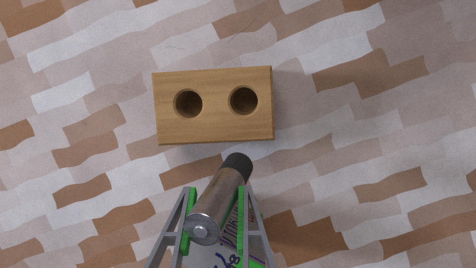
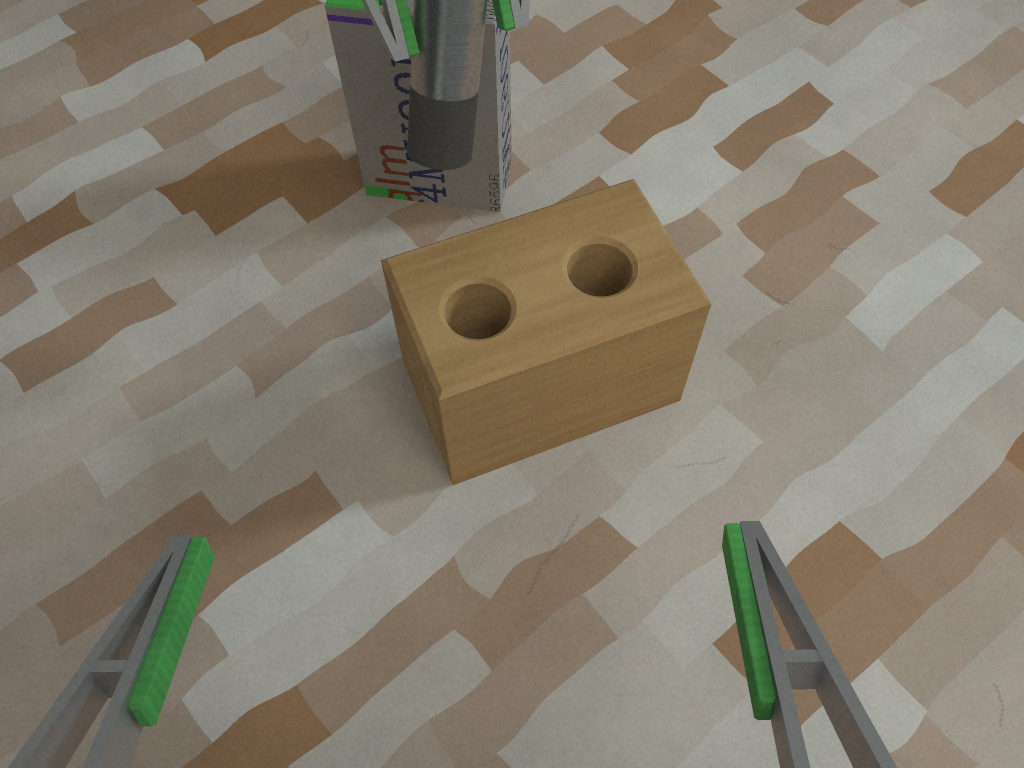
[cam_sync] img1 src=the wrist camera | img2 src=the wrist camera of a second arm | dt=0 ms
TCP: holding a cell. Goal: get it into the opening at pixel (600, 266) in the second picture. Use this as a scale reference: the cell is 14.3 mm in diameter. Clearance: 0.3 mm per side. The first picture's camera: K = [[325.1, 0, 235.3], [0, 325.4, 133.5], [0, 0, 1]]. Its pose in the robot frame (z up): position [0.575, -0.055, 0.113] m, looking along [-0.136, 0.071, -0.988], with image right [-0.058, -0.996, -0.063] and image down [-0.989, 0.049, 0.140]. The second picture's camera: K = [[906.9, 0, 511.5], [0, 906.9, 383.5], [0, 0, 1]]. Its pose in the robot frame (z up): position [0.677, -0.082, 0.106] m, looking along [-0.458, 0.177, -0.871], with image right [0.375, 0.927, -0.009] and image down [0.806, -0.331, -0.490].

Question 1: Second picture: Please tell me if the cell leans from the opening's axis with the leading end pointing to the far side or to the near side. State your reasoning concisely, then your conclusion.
Leading end at (439, 154)
30 mm back along its center line: (449, 17)
If it were straight, that would be at (427, 43)
The difference has a component of 32.3 px to the far side
At about 3.5 px/mm, that's 32.3 / 3.5 = 9.2 mm
Its rear end leans asin(9.2 / 30) = 18° that way, so its leading end points to the near side
Answer: near side
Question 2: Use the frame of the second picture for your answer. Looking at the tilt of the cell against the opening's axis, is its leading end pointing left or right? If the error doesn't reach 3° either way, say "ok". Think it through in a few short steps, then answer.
Leading end at (439, 154)
30 mm back along its center line: (449, 17)
If it were straight, that would be at (427, 43)
The difference has a component of 19.3 px right
At about 5.14 px/mm, that's 19.3 / 5.14 = 3.8 mm
Its rear end leans asin(3.8 / 30) = 7° that way, so its leading end points left
Answer: left
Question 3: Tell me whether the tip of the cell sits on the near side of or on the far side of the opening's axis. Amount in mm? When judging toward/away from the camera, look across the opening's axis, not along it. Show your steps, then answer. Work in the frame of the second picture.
The second picture: leading end at (439, 154), opening at (600, 266)
The first picture: leading end at (239, 165), opening at (188, 104)
Let g be the gap along the axis, d the offset away from the second picture's camera, and s the offset to the right in the second picture
s ≈ -35.8 mm
In the second picture it looks 20.3 mm out along the axis: 0.6 g + 0.79 d + 0.11 s = 20.3
In the first picture it looks 34.5 mm across the axis (down is positive): 0.84 d - 0.54 s = 34.5
Solving: g = 16.6 mm, d = 18.1 mm
Answer: far side, 18.1 mm
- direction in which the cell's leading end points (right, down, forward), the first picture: [0.28, -0.38, 0.88]
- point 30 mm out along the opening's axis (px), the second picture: (611, 174)
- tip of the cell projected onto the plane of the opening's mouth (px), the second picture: (445, 205)
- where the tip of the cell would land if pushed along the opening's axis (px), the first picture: (240, 157)
